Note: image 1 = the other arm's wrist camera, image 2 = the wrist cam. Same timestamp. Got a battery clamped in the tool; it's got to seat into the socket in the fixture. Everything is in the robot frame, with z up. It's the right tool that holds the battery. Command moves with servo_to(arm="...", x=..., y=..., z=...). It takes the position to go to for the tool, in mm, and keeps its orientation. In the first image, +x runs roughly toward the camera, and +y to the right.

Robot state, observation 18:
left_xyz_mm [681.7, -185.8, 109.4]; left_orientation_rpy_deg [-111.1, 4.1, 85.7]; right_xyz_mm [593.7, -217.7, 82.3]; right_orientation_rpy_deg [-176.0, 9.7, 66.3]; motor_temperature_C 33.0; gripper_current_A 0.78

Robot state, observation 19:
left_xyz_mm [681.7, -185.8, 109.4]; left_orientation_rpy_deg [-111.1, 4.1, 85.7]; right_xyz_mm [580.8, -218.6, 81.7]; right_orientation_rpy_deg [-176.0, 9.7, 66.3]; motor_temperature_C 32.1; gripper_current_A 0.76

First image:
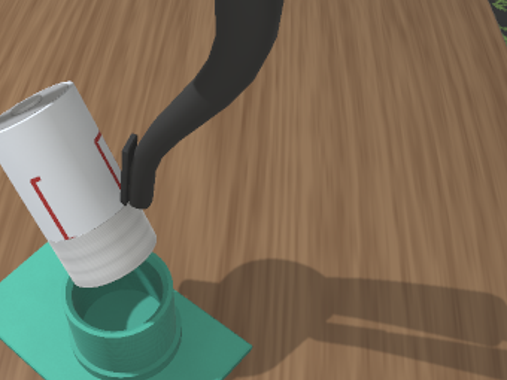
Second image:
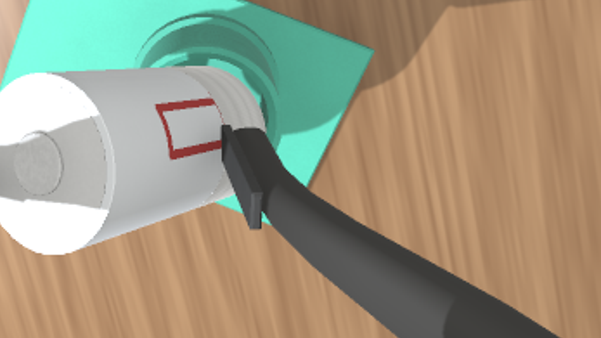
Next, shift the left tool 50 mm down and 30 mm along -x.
servo_to(arm="left", x=651.7, y=-185.8, z=59.4)
